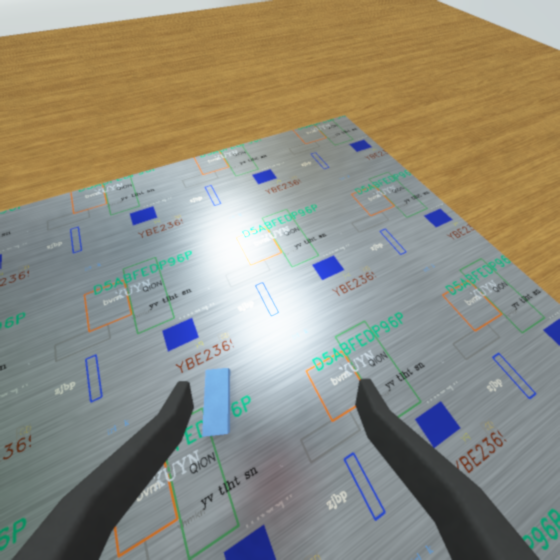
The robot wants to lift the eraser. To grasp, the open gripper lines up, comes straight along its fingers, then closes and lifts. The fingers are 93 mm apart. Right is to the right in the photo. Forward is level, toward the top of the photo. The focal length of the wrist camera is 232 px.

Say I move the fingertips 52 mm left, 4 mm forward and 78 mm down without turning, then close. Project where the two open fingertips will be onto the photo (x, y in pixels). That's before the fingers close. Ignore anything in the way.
(161, 392) and (269, 390)

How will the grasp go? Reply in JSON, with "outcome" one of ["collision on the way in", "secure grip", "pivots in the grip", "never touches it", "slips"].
{"outcome": "secure grip"}
